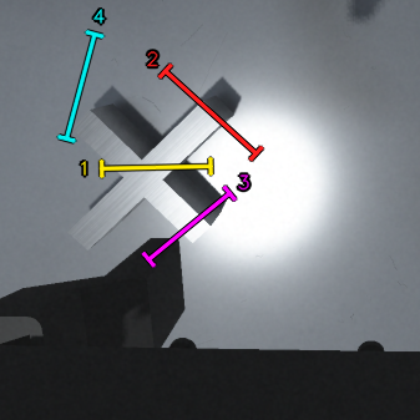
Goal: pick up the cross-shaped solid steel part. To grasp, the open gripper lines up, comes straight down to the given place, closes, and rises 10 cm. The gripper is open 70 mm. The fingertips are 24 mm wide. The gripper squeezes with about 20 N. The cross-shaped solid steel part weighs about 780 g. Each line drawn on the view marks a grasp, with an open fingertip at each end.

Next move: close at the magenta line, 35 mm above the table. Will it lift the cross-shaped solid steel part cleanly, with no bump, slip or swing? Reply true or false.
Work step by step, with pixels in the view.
Open fingertips: (148, 259) and (229, 193)
Way in: clear.
Between the pads: nothing. They close 7 mm short of it.
Answer: false
